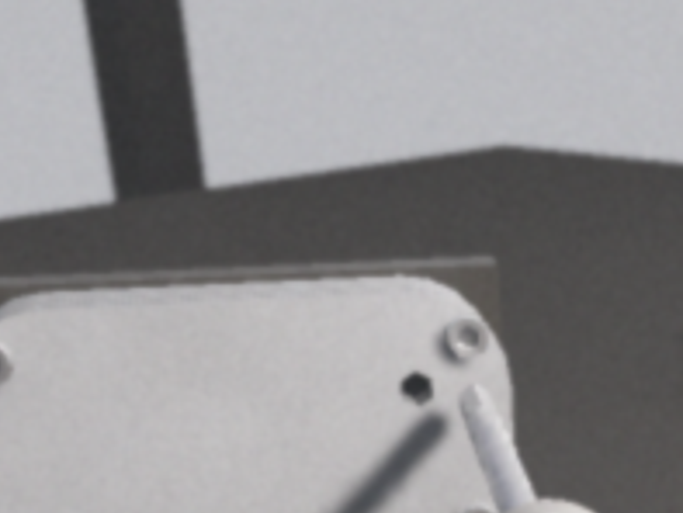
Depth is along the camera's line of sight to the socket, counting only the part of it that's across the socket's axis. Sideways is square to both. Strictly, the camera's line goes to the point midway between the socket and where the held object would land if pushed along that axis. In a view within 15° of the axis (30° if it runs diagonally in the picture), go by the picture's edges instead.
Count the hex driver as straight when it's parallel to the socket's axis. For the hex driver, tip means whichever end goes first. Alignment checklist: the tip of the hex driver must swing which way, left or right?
left
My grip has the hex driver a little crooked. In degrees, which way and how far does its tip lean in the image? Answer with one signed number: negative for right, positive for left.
-3°
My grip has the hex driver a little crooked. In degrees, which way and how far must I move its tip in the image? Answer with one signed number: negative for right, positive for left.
3°
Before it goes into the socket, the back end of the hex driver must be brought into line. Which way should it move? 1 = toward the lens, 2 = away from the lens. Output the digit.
1
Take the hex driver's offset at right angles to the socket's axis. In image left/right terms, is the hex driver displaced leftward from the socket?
No
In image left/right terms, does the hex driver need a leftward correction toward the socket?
Yes
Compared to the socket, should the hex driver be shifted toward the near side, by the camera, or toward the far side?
Toward the near side, 3.3 mm.
